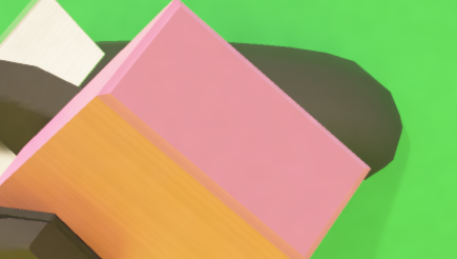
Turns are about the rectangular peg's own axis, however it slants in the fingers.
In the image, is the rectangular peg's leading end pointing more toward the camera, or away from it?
Toward
